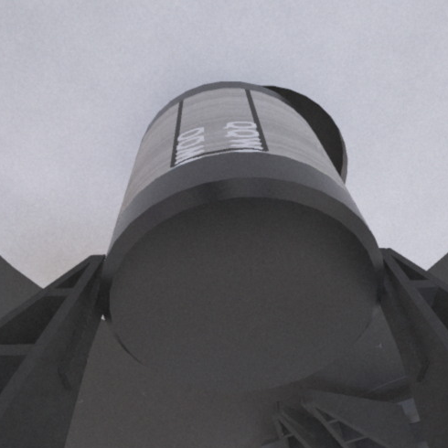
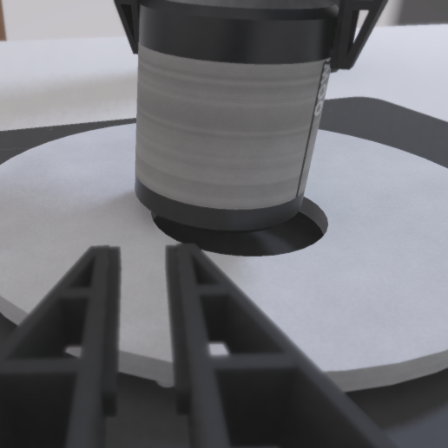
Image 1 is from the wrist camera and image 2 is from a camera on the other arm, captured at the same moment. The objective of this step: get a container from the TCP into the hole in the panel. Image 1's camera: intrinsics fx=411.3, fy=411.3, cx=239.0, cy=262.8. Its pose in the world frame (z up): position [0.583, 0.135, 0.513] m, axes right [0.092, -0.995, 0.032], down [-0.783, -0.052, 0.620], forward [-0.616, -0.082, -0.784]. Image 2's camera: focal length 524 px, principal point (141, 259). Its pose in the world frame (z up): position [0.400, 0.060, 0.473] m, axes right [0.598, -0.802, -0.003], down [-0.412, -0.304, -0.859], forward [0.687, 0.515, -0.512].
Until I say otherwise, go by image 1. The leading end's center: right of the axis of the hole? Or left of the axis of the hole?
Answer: left

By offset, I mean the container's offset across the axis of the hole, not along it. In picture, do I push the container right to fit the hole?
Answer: Yes

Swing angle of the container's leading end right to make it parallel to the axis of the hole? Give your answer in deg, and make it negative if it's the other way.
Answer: +2

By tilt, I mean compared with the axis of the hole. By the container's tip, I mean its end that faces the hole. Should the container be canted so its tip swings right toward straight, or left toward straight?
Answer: Right

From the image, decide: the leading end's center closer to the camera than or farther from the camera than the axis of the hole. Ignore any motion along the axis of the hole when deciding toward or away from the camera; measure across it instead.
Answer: closer
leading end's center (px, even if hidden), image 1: (229, 174)
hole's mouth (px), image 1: (258, 178)
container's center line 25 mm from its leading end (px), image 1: (234, 222)
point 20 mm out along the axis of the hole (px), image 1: (263, 215)
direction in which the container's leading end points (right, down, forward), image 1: [-0.07, -0.62, 0.79]
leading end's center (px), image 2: (216, 197)
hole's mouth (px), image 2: (237, 212)
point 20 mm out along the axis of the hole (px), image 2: (244, 147)
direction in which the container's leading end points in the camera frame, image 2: [-0.03, 0.85, 0.53]
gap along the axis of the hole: 2.1 mm
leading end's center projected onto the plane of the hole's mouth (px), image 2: (215, 203)
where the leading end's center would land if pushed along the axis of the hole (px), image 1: (229, 170)

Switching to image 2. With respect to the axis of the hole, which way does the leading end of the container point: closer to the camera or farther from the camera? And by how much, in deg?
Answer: 1 degree farther
